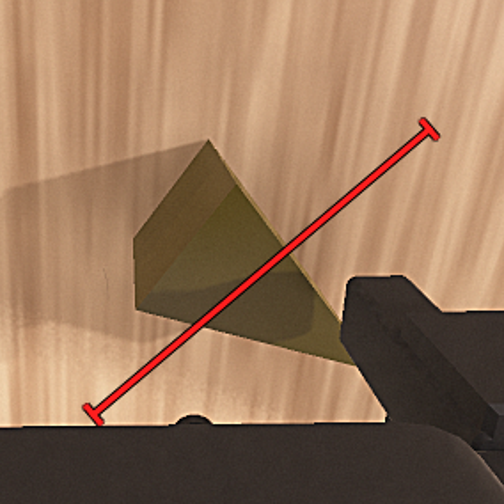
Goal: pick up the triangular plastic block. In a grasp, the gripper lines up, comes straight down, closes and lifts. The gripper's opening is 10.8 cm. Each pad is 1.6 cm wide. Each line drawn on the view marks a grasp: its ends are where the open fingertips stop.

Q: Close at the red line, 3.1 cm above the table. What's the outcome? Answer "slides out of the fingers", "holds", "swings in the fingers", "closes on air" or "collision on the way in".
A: holds
